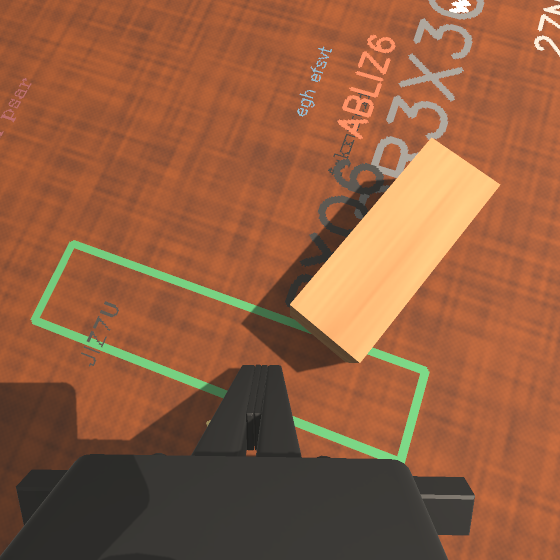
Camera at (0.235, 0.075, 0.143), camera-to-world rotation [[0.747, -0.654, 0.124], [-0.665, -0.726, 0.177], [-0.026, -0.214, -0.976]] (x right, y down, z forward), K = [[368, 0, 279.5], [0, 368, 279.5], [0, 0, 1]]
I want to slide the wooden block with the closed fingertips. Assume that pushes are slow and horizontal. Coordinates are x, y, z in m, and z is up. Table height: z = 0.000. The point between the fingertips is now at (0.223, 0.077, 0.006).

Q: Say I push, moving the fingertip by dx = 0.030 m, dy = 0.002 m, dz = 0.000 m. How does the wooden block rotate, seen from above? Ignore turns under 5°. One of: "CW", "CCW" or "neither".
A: neither
